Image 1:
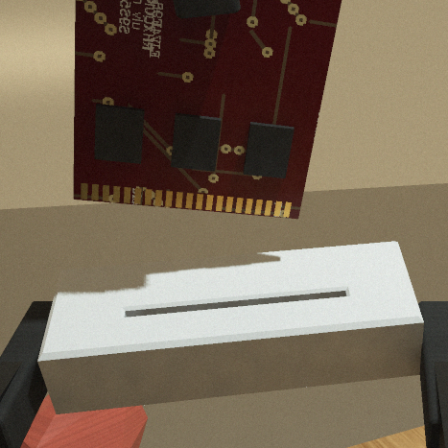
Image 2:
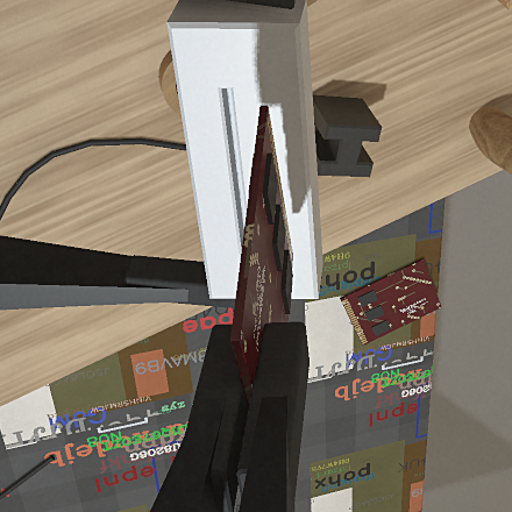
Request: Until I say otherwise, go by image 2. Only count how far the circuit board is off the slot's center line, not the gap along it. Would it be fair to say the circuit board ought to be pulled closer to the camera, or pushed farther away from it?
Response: pushed
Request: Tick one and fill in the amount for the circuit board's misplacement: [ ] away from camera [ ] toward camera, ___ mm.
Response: Toward camera, 11.0 mm
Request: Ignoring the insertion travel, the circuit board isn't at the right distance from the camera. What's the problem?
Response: It's too close to the camera.
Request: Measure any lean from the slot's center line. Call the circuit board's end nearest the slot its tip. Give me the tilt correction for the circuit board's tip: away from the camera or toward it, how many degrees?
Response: Away from the camera, 11°
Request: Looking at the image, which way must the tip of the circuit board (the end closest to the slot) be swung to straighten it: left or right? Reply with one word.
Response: right
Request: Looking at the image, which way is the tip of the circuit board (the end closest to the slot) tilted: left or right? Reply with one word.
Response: left
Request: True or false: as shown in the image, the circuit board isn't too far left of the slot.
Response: True
